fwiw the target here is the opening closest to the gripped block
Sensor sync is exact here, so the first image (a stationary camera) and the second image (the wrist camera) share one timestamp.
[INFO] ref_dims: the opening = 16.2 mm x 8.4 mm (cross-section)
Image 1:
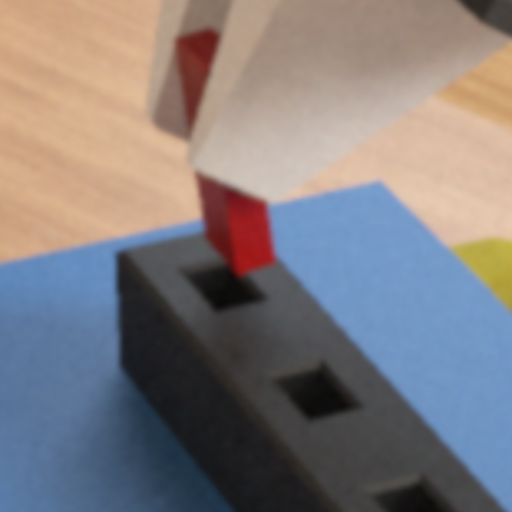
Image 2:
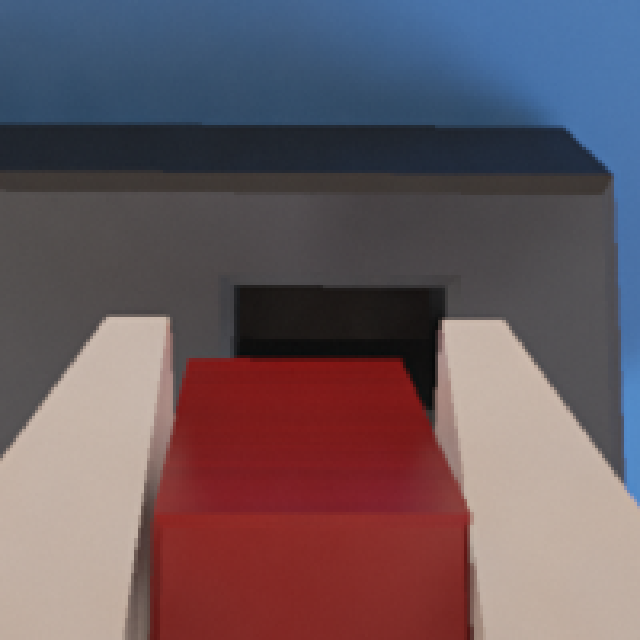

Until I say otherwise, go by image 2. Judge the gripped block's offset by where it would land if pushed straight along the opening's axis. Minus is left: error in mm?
-3.6 mm
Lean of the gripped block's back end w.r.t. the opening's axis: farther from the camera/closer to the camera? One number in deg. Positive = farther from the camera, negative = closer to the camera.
-6
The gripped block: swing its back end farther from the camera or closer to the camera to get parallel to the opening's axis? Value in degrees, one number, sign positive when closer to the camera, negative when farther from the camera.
-6
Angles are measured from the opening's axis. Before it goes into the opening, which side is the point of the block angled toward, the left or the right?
It's angled toward the left.
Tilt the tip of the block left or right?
Right
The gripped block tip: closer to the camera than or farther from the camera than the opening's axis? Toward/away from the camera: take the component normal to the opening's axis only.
Farther
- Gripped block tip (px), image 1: (241, 253)
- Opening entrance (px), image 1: (222, 283)
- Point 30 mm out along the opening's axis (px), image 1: (217, 132)
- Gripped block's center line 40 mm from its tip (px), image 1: (209, 52)
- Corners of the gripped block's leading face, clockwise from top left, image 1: (209, 242), (242, 231), (273, 264), (239, 275)
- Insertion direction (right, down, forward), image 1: [-0.05, 0.91, 0.41]
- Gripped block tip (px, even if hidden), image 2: (293, 416)
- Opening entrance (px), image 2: (340, 350)
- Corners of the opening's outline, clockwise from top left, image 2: (232, 288), (447, 289), (449, 413), (231, 411)
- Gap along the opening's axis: 7.2 mm
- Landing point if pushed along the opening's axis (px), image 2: (293, 383)
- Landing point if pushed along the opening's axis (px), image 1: (242, 289)
